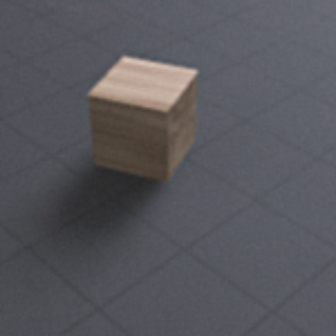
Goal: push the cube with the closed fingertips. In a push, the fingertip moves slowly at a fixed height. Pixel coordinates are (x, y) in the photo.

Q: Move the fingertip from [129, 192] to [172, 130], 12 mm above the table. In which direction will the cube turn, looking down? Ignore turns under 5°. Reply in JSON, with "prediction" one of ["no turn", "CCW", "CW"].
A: {"prediction": "CCW"}
